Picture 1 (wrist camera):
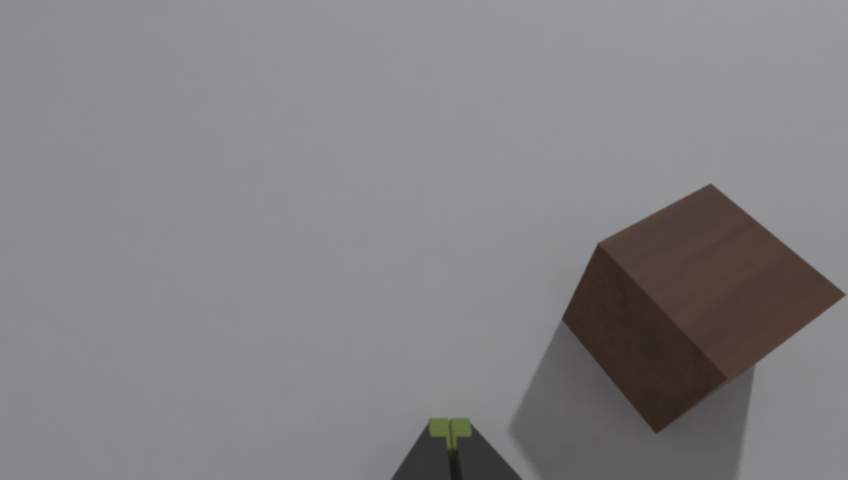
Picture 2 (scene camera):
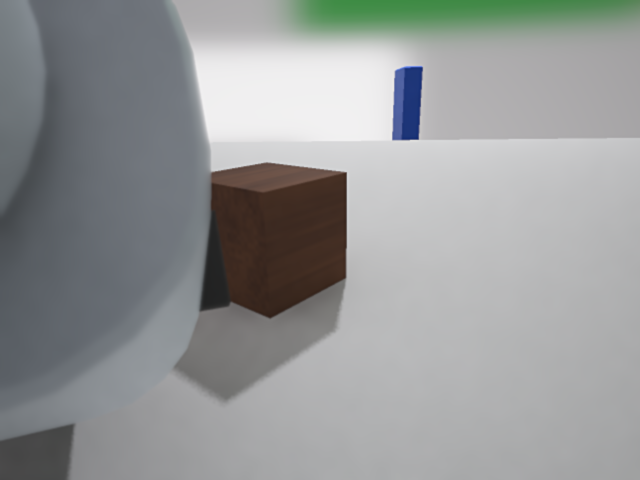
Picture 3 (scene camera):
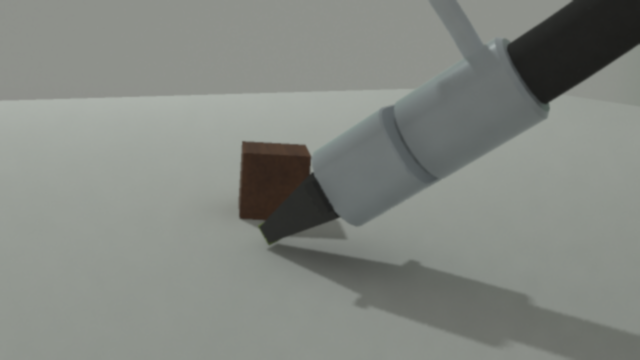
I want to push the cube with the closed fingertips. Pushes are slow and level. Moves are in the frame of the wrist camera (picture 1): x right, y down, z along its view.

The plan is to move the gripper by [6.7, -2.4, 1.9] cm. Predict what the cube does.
It slides along with almost no turn.
